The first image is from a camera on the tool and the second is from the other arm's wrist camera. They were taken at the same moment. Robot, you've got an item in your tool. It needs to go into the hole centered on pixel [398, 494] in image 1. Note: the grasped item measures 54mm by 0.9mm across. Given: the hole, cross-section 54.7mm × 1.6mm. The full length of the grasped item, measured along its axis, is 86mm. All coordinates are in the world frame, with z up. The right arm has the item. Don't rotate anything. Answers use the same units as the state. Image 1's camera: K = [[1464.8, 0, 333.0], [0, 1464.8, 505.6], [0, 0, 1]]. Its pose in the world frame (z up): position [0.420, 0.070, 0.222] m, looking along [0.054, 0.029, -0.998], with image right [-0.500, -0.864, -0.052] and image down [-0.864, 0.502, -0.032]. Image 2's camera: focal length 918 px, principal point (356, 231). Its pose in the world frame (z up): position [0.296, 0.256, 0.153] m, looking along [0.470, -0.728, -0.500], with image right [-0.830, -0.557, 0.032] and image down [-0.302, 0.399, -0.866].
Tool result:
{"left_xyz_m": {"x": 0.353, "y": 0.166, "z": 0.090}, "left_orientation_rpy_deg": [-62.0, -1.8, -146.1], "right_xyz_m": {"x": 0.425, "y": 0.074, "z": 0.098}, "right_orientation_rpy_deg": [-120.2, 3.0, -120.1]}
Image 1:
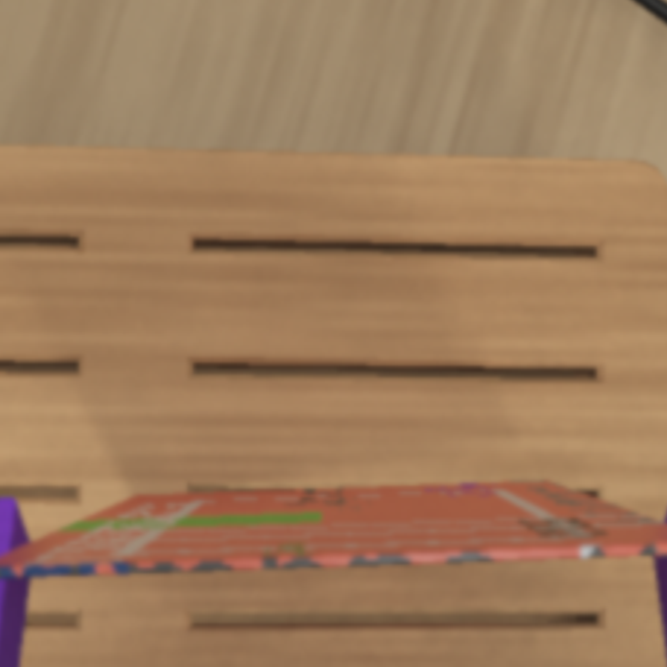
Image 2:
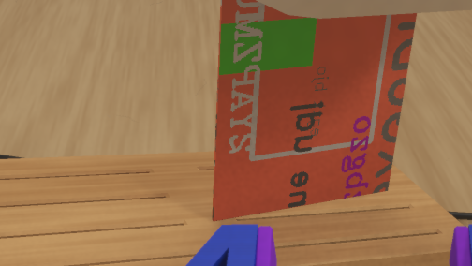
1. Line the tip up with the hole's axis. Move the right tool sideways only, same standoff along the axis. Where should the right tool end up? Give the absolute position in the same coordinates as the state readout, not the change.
{"x": 0.421, "y": 0.067, "z": 0.097}
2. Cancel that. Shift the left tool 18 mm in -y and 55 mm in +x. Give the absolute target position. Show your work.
Now at {"x": 0.353, "y": 0.166, "z": 0.090}
Move by {"x": 0.055, "y": -0.018, "z": 0.000}
x: 0.353 + 0.055 = 0.408
y: 0.166 - 0.018 = 0.148
z: 0.090 + 0.000 = 0.090
=> {"x": 0.408, "y": 0.148, "z": 0.090}
